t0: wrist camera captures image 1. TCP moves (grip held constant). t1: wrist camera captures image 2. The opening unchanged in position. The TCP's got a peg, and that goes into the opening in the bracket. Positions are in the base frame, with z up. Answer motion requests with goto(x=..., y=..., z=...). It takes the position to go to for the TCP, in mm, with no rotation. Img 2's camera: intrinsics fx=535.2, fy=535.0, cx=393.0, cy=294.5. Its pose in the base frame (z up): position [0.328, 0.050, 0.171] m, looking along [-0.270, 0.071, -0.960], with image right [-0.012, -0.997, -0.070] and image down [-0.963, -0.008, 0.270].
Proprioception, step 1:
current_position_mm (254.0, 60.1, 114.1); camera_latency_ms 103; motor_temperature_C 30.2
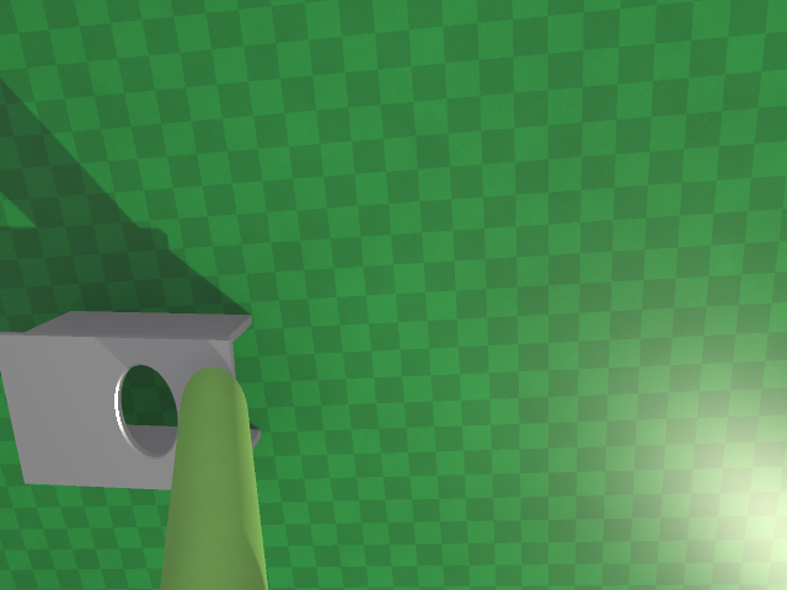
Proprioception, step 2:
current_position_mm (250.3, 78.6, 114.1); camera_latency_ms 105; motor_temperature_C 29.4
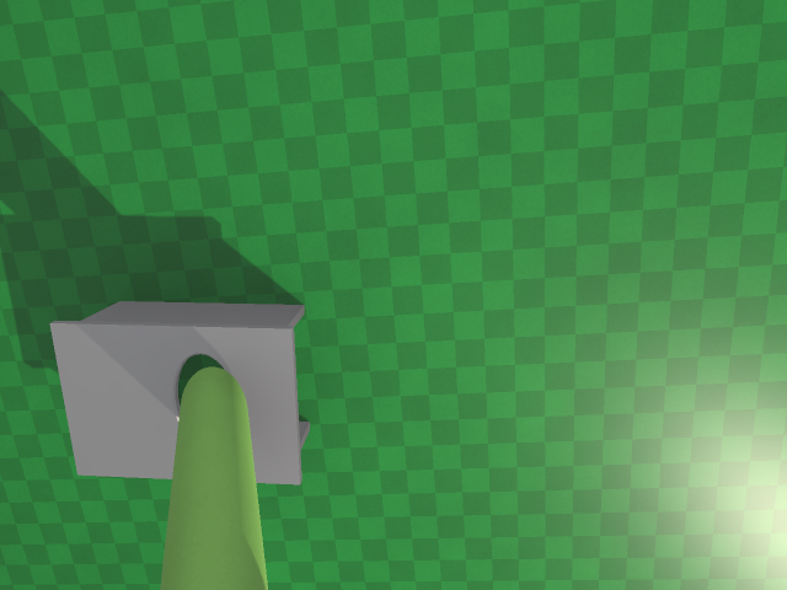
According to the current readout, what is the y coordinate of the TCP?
78.6
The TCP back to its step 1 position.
goto(x=254.0, y=60.1, z=114.1)
